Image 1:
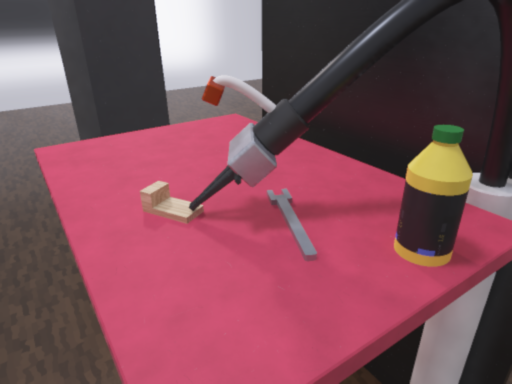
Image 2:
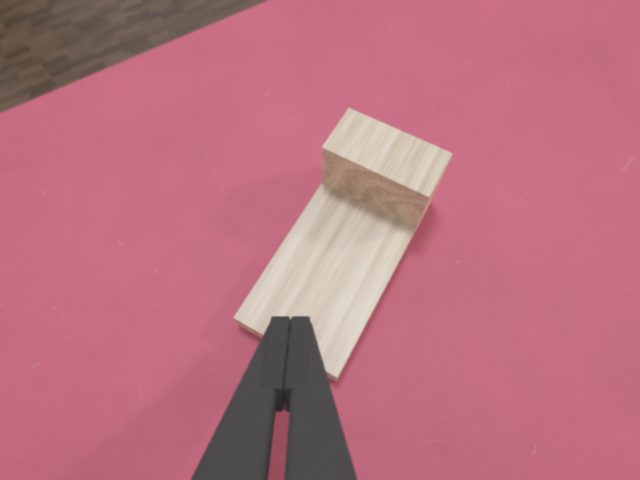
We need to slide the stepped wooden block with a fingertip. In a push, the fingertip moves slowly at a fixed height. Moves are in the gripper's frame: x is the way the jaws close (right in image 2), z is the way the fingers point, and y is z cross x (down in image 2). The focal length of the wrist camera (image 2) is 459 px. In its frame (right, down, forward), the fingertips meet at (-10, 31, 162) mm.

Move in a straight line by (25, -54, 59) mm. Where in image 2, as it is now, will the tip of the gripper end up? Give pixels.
(353, 140)

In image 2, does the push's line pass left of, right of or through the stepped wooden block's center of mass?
Left of it

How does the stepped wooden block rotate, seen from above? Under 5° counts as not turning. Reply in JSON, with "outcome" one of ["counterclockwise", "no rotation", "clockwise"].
{"outcome": "clockwise"}

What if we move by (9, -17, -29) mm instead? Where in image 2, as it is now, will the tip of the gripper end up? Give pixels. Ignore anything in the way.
(317, 335)
